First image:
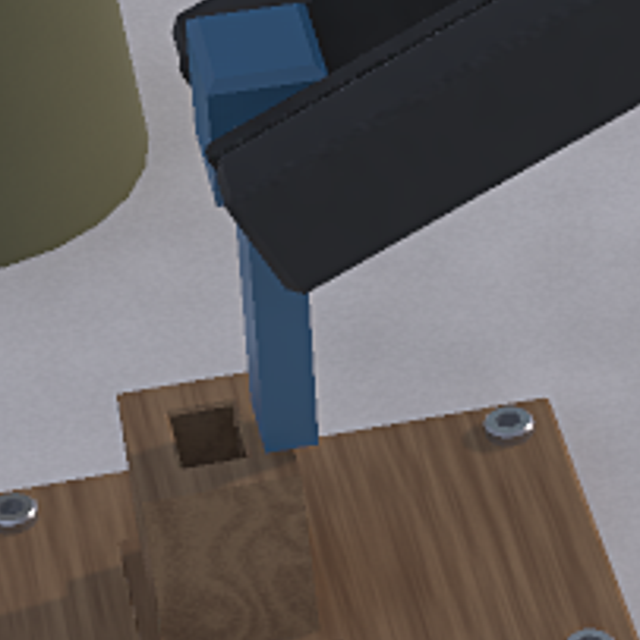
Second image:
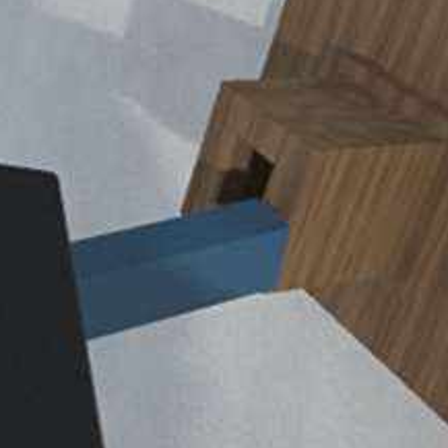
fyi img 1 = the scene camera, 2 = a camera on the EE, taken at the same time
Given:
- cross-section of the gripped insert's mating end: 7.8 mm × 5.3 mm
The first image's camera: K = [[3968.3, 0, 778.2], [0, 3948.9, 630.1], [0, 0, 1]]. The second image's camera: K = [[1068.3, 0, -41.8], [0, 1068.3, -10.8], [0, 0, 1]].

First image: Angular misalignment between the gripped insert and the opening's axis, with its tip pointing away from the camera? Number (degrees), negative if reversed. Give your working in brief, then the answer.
Tip at (284, 421)
30 mm back along its center line: (267, 187)
If it were straight, that would be at (253, 166)
The difference has a component of 20.4 px closer to the camera
At about 6.05 px/mm, that's 20.4 / 6.05 = 3.4 mm
Its rear end leans asin(3.4 / 30) = 7° that way, so its tip points farther from the camera
So: 7

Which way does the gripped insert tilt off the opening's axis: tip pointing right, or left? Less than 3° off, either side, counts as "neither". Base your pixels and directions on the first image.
neither

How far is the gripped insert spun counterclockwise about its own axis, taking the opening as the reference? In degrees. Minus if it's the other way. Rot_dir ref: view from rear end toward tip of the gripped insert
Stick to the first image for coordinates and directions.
1

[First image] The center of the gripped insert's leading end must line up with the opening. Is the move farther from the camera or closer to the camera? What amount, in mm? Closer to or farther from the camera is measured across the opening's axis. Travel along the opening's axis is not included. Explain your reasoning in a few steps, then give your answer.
The first image: tip at (284, 421), opening at (207, 433)
The second image: tip at (266, 243), opening at (241, 184)
Let g be the gap along the axis, d the offset away from the first image's camera, and s the offset to the right in the first image
s ≈ 7.6 mm
In the first image it looks 0.2 mm out along the axis: 0.8 g + 0.61 d - 0.01 s = 0.2
In the second image it looks -1.8 mm out along the axis: 0.76 g - 0.43 d - 0.5 s = -1.8
Solving: g = 1.7 mm, d = -1.7 mm
So: 1.7 mm farther
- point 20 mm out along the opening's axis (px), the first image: (184, 267)
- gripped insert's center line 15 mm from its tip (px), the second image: (149, 273)
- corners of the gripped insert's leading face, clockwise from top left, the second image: (257, 198), (291, 226), (276, 288), (243, 258)
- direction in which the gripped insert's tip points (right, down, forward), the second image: [0.90, -0.10, 0.43]
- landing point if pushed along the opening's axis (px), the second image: (278, 241)
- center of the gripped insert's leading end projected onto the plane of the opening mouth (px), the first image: (286, 434)

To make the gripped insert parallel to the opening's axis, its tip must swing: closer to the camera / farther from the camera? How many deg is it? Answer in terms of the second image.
3° farther
